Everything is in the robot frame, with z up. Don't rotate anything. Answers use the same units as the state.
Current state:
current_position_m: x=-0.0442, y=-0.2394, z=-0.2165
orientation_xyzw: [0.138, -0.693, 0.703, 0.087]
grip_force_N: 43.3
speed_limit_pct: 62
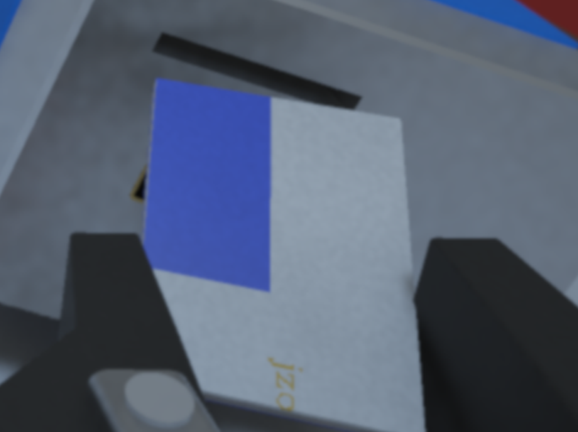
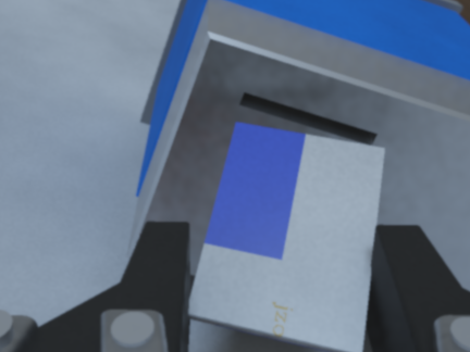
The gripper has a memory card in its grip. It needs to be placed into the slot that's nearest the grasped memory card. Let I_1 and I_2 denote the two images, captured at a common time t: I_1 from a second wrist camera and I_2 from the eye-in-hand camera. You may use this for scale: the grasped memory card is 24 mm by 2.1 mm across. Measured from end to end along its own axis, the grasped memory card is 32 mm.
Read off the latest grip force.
43.3 N
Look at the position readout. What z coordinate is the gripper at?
-0.2165
